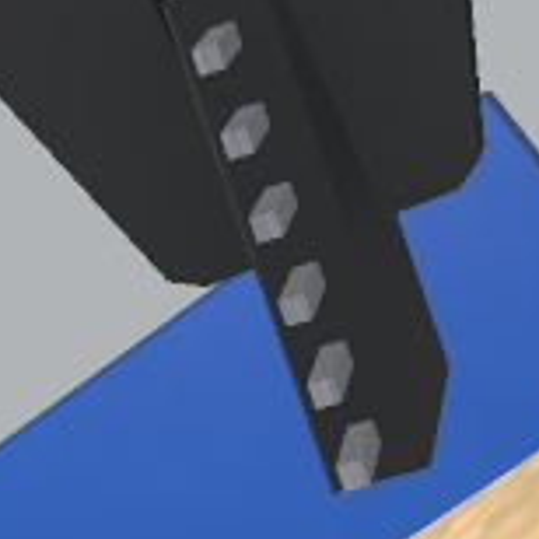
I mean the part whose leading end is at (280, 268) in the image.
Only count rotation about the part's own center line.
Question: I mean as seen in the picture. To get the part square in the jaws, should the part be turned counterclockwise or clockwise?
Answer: counterclockwise

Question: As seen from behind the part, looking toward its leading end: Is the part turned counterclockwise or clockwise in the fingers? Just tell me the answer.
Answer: counterclockwise
